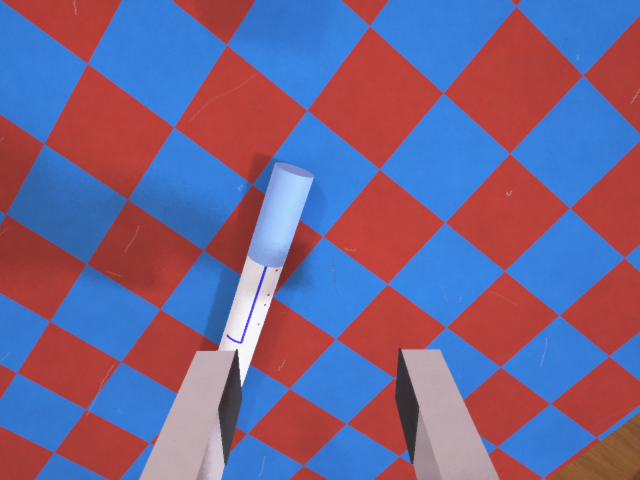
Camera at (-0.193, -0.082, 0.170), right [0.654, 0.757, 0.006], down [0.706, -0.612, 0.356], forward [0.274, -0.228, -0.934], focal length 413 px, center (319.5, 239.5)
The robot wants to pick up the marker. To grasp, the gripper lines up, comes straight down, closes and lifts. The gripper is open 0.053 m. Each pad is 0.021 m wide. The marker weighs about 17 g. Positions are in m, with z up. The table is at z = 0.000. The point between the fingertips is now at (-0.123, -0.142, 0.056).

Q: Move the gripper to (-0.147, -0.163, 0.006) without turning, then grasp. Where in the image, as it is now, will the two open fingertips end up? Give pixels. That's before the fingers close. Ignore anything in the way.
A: (188, 292) and (307, 291)

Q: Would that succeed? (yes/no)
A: yes

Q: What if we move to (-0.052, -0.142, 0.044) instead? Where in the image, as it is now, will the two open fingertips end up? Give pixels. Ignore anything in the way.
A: (367, 461) and (495, 460)

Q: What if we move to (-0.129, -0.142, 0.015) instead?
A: (248, 303) and (371, 302)

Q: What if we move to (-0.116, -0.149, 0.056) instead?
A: (241, 396) and (393, 395)

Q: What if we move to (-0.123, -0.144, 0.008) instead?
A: (256, 306) and (374, 305)
